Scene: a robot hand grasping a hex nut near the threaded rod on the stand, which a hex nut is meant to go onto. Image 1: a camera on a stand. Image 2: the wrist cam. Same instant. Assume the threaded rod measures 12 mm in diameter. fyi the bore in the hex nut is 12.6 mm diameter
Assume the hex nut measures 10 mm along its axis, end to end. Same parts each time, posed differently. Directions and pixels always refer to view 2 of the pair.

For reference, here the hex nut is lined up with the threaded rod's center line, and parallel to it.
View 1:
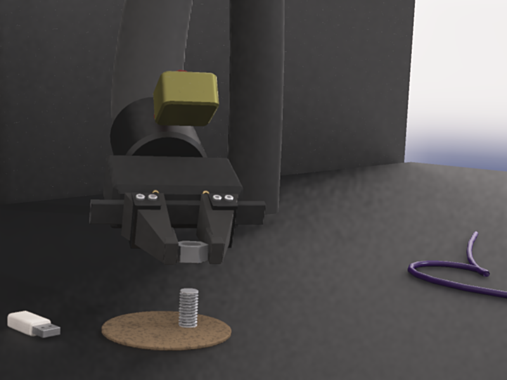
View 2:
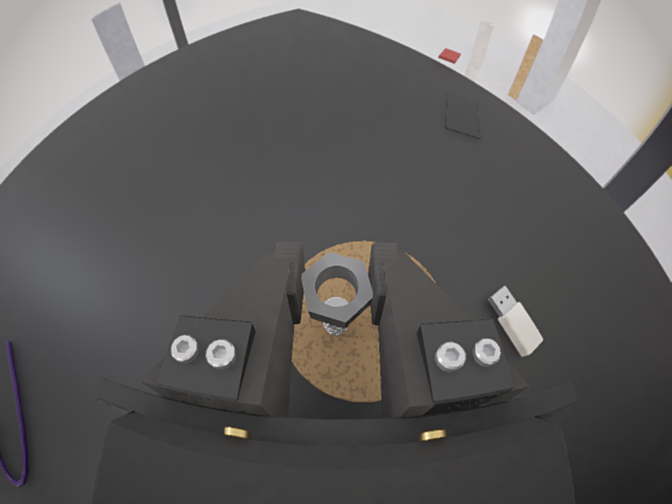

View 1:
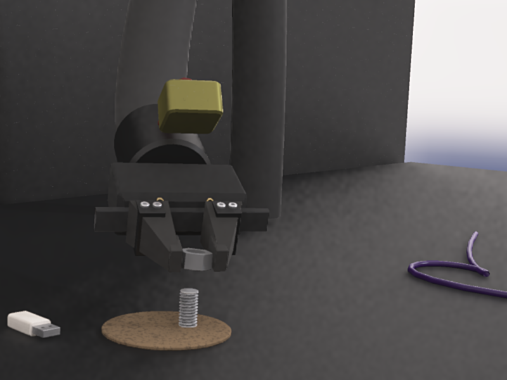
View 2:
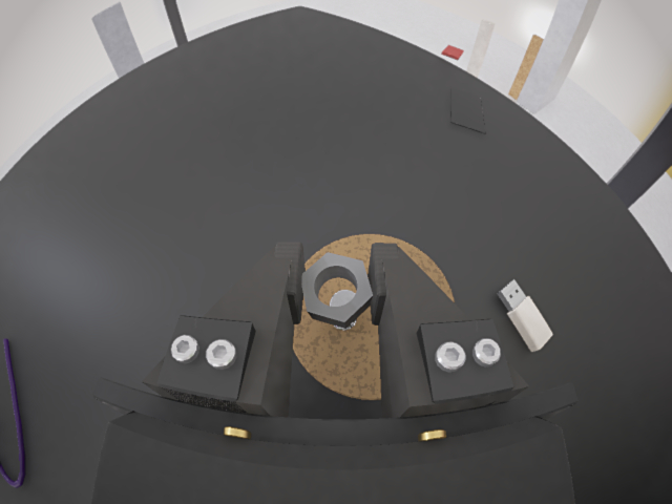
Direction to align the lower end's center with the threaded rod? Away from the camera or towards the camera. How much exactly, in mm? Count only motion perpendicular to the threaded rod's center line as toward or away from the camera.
2 mm away

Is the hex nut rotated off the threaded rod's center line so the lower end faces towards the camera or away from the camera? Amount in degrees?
0.4° away

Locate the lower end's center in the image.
(337, 296)

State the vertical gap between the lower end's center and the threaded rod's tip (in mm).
14

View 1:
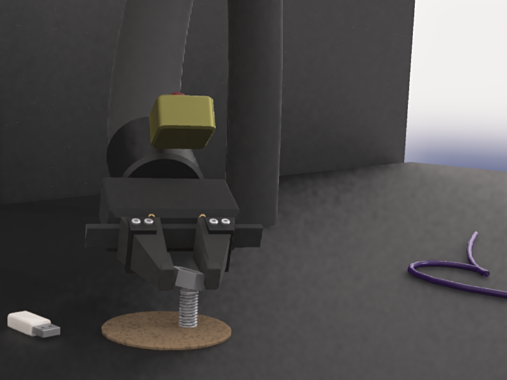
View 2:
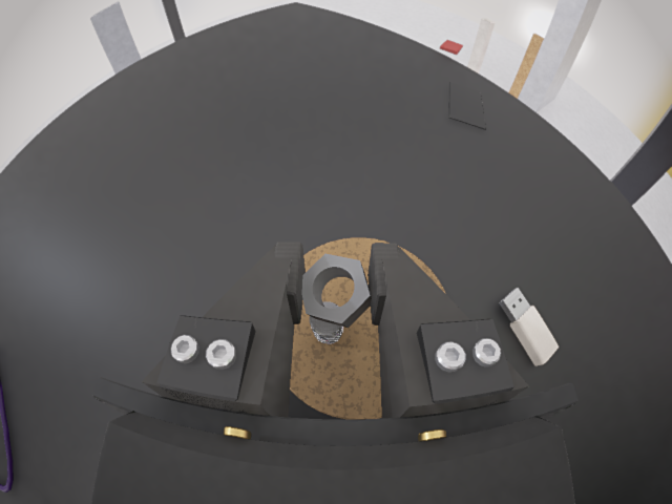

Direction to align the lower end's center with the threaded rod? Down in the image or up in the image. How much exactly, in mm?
7 mm down

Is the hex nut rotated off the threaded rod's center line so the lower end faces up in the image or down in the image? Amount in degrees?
3.2° up

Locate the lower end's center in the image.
(340, 295)

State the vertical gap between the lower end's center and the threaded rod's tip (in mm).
4

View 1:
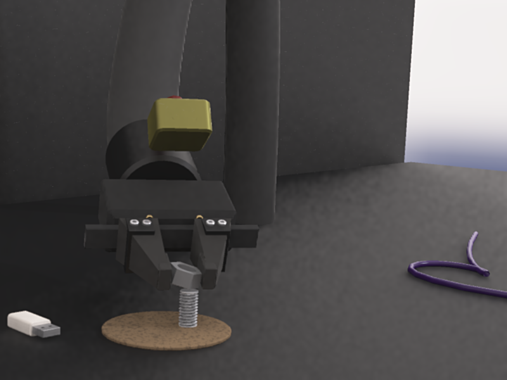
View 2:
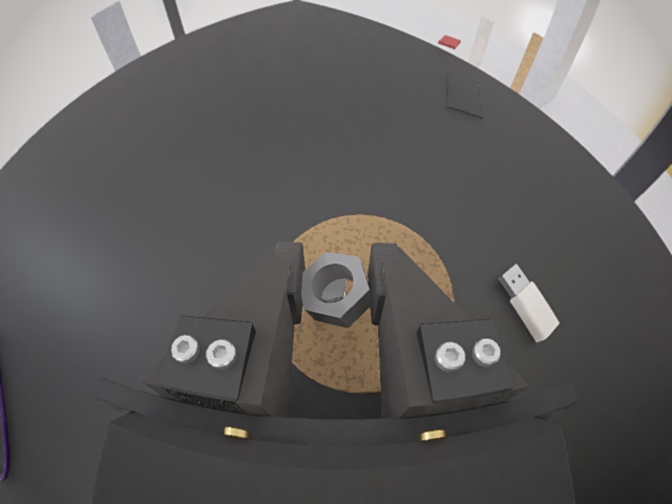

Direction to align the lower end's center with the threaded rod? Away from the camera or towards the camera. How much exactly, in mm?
6 mm away

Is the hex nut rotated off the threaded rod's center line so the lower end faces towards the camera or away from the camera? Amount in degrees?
6.7° towards

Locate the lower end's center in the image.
(340, 296)

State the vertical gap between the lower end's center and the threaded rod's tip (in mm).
4

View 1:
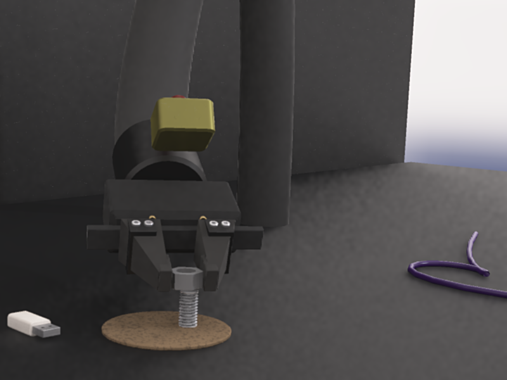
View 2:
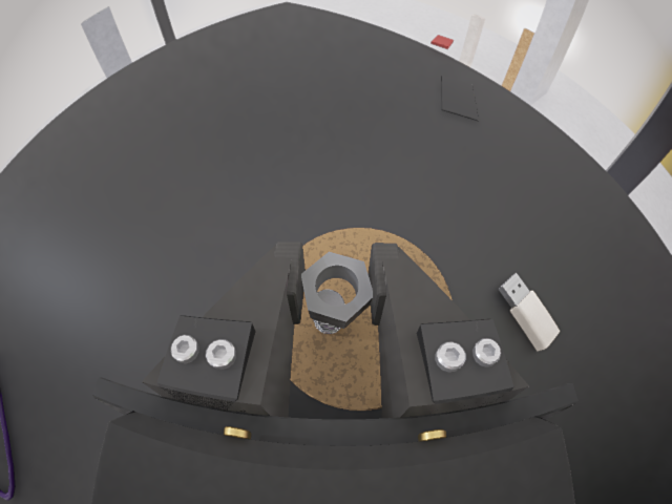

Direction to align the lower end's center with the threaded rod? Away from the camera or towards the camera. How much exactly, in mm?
2 mm towards

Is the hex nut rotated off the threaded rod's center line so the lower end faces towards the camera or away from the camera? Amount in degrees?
1.1° towards

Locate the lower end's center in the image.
(336, 296)

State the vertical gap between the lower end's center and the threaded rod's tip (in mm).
3

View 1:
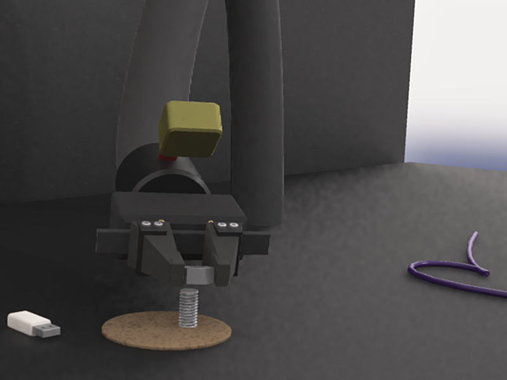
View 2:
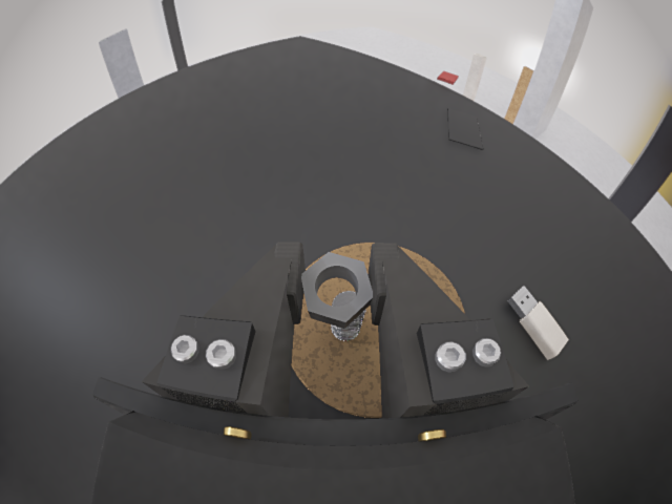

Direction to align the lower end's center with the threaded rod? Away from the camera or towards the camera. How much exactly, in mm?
1 mm towards

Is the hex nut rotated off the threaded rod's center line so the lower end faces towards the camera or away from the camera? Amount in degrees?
8.0° away

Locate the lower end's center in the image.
(336, 296)

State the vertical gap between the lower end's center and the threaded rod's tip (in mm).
5
